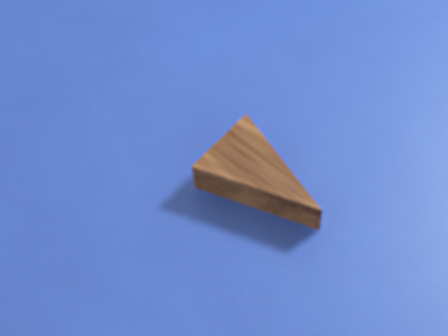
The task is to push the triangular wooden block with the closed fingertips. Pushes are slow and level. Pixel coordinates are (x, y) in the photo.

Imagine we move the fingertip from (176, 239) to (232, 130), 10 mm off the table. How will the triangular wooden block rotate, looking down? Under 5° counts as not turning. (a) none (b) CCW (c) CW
c

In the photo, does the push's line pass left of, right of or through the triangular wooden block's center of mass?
Left of it
